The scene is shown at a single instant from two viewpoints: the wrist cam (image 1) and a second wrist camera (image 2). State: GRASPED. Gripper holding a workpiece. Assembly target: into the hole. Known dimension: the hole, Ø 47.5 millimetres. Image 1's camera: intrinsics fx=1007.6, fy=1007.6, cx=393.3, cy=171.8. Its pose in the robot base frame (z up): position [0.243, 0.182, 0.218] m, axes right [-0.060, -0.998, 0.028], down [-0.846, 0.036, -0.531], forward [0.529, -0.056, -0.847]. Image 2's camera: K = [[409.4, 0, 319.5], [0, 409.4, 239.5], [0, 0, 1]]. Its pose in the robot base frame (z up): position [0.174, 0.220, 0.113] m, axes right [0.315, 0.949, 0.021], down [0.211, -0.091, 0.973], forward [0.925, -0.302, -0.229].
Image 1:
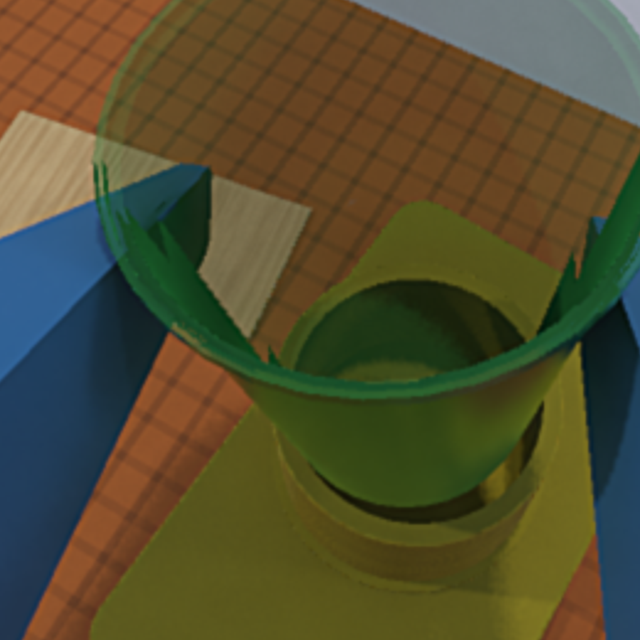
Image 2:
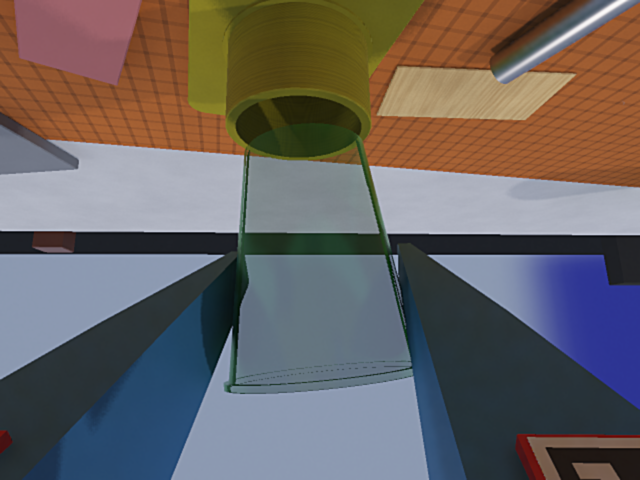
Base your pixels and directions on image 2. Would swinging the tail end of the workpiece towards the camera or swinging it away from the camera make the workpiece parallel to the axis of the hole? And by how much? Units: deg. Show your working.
If it were straight, the workpiece would be seen about 65° from end-on
It's seen about 64° from end-on
Its tail end leans 65 - 64 = 1° towards the camera, so its tip points away from the camera
Answer: 1 degree away

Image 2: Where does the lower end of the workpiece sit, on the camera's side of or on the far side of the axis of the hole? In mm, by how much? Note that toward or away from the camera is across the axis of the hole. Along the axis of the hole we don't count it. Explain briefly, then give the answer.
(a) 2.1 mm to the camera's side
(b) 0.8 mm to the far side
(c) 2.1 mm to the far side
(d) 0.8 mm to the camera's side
Image 2: tip at (304, 154), hole at (299, 131)
Image 1: tip at (406, 380), hole at (417, 393)
Let g be the gap along the axis, d the offset away from image 2's camera, and s the offset to the right in image 2
s ≈ 1.9 mm
In image 2 it looks 8.3 mm out along the axis: 0.88 g + 0.47 d = 8.3
In image 1 it looks 1.9 mm out along the axis: 0.34 g + 0.93 d + 0.14 s = 1.9
Solving: g = 10.6 mm, d = -2.1 mm
Answer: a

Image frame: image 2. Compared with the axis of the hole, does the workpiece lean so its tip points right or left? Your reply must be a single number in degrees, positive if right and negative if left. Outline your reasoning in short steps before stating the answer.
Tip at (304, 154)
50 mm back along its center line: (317, 289)
If it were straight, that would be at (306, 289)
The difference has a component of 10.9 px right
At about 2.93 px/mm, that's 10.9 / 2.93 = 3.7 mm
Its tail end leans asin(3.7 / 50) = 4° that way, so its tip points left
Answer: -4
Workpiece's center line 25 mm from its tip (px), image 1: (400, 322)
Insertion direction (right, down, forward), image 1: [-0.03, 0.53, 0.85]
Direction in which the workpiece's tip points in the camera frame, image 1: [0.05, 0.54, 0.84]
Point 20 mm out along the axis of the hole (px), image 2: (299, 180)
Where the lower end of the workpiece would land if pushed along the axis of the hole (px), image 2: (304, 128)
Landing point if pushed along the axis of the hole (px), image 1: (404, 400)
